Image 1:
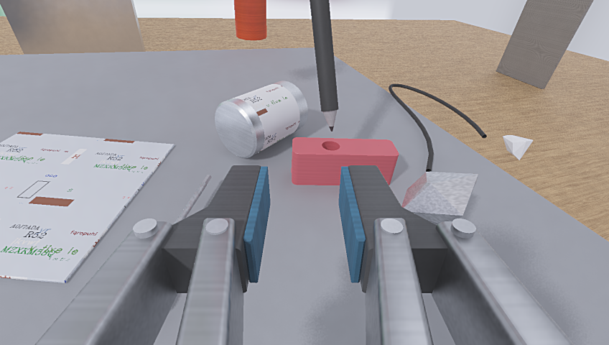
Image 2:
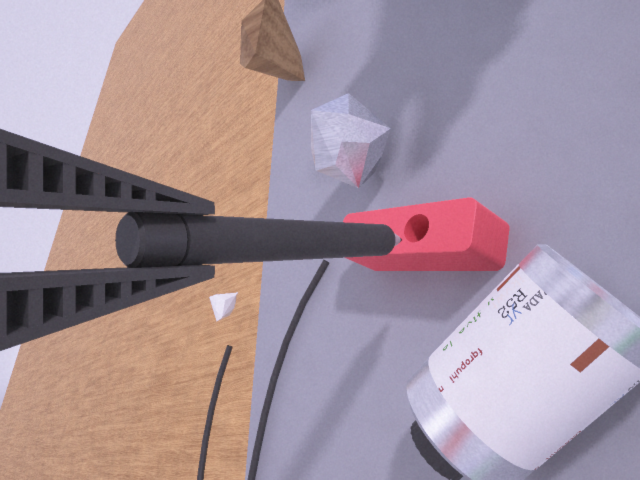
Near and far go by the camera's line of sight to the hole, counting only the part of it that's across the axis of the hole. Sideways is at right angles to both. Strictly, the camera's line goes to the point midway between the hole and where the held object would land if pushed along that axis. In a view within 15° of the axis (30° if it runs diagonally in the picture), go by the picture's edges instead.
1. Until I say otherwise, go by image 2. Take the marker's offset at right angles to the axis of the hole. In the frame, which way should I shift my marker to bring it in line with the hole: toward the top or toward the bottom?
top
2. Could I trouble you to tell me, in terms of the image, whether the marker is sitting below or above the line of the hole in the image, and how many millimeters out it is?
Below, 8.6 mm
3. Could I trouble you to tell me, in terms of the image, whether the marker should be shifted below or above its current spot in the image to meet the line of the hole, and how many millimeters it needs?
Above, 8.6 mm
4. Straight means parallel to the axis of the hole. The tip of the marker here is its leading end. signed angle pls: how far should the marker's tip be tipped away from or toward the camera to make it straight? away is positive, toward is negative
-17°
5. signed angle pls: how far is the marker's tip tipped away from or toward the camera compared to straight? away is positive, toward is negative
+17°
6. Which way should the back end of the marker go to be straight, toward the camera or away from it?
Away from the camera, by 17°.
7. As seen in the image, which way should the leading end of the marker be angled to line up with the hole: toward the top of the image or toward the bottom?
bottom
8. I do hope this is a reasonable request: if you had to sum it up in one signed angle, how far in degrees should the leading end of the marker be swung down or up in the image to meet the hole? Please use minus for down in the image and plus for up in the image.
-13°
